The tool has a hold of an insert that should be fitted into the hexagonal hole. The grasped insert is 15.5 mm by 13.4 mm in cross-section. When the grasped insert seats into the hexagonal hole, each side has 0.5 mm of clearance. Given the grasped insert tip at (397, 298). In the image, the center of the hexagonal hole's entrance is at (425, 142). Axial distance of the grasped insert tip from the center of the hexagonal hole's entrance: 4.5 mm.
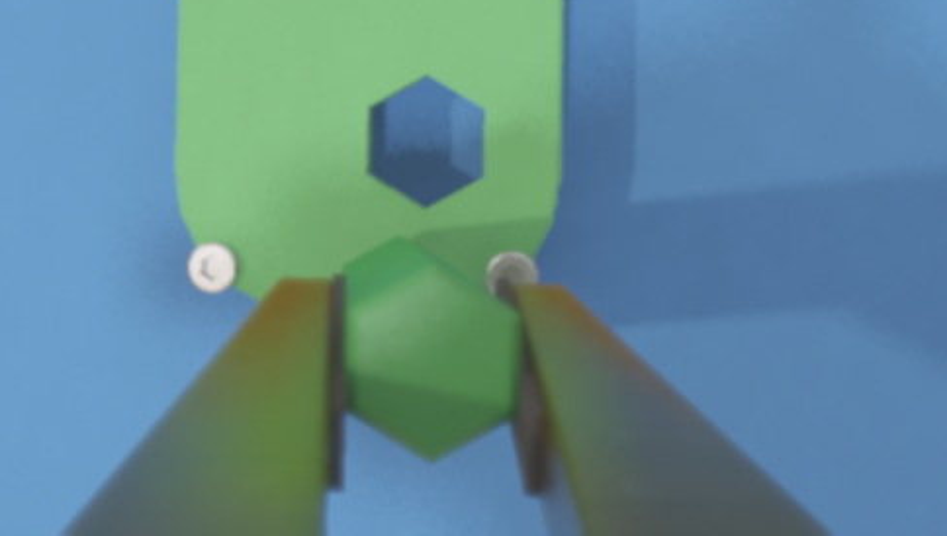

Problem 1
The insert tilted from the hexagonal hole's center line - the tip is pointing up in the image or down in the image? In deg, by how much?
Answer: down, 1°
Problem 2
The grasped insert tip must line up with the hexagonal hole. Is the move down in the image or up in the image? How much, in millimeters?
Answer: up, 19 mm
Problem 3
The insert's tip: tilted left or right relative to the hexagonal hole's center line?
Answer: left
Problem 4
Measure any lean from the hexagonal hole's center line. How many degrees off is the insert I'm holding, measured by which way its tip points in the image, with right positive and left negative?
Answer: -8°
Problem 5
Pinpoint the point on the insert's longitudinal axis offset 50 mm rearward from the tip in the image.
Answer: (414, 330)
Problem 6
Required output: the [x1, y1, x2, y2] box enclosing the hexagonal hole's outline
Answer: [366, 78, 484, 206]
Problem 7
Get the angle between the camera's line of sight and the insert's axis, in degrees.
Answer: 4°
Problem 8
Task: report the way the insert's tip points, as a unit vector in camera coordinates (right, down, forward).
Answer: [0.02, 0.06, 1.00]
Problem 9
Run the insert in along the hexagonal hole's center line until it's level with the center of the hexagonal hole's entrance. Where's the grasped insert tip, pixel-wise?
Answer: (401, 295)
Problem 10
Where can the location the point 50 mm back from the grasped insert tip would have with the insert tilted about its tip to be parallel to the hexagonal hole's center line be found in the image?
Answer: (338, 338)
